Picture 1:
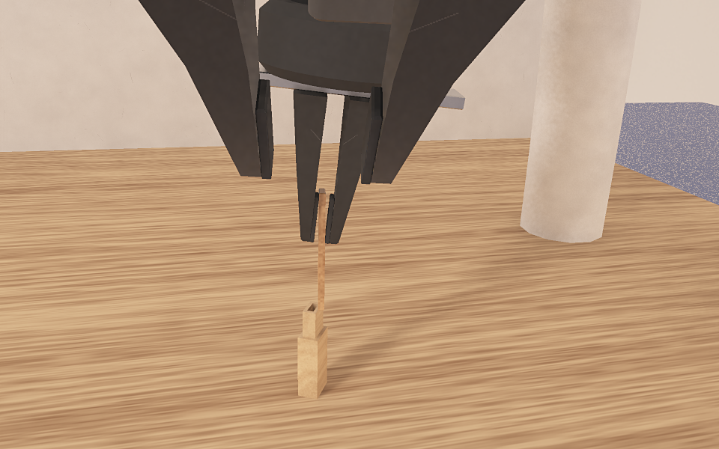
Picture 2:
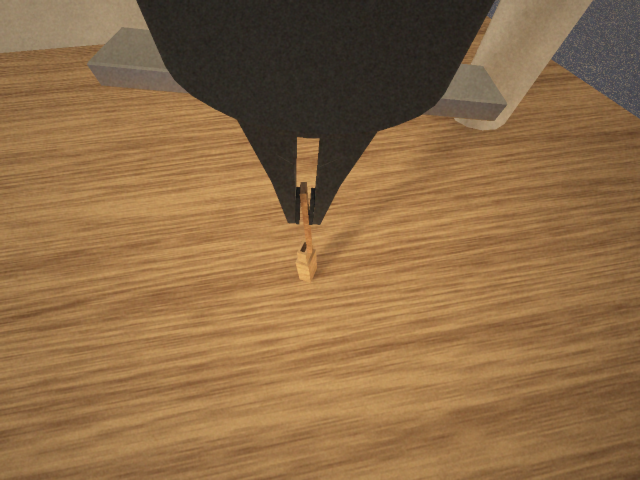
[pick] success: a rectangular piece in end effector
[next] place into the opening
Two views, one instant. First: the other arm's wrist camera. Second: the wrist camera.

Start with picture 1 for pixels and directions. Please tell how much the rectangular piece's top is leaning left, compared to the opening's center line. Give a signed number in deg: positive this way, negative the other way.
0

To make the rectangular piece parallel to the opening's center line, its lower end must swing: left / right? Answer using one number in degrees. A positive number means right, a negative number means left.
0

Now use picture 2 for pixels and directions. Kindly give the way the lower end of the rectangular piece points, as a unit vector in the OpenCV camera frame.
[0.01, 0.51, 0.86]

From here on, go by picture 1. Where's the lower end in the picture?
(320, 306)

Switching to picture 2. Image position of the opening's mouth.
(304, 247)

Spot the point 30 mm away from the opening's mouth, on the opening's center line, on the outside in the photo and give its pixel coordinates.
(301, 224)

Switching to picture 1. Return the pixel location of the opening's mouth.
(313, 307)

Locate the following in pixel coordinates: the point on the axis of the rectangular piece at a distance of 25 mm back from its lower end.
(321, 263)

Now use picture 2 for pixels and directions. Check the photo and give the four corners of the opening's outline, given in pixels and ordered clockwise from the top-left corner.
(304, 241), (308, 243), (304, 252), (300, 251)

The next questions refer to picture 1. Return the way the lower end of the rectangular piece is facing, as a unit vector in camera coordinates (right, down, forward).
[-0.03, 0.94, 0.35]

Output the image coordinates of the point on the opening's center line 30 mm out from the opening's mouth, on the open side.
(313, 255)

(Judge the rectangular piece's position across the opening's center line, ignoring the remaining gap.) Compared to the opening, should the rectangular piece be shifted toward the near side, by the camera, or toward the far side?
Toward the far side, 1.5 mm.

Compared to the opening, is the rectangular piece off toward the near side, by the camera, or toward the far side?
Toward the near side, 1.5 mm.

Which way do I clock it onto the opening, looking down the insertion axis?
Clockwise

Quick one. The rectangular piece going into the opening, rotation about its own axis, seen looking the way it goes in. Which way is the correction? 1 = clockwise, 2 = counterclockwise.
1

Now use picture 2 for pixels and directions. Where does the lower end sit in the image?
(309, 248)

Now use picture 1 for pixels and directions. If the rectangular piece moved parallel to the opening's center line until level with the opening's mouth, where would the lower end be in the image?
(320, 308)

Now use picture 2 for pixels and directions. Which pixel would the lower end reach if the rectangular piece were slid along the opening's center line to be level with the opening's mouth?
(309, 248)

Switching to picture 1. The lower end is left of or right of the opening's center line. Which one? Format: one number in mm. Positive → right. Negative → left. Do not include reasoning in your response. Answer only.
4.2
